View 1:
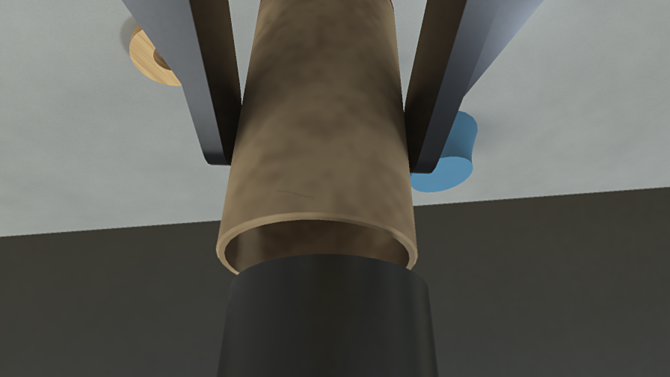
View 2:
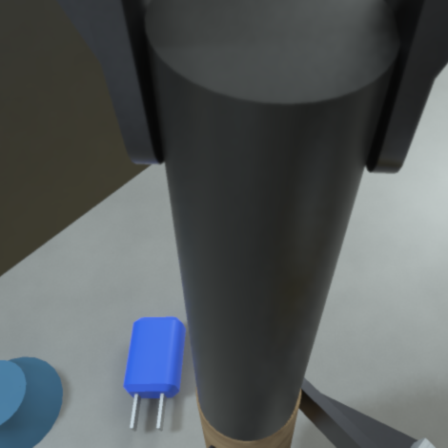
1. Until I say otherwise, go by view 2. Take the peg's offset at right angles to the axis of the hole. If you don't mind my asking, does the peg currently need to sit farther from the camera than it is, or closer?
farther
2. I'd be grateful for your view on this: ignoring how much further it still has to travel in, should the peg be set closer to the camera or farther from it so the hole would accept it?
farther
